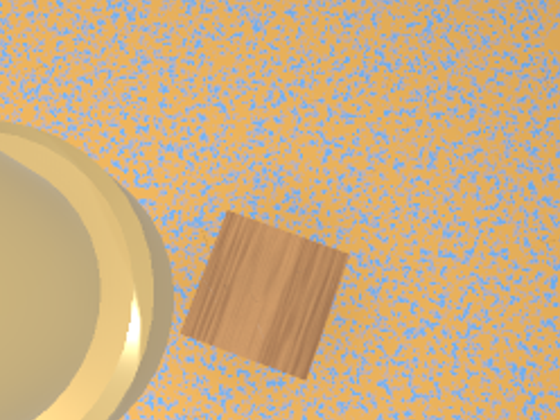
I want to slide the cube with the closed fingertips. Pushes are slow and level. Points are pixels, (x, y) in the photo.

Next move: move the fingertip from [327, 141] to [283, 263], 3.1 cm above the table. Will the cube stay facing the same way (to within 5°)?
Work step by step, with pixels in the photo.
In the photo, it goes mostly down.
The center of mass is at [266, 296].
The push's line passes through the center of mass.
Pushing down, through the center of mass, slides it with almost no turn.
Answer: Yes
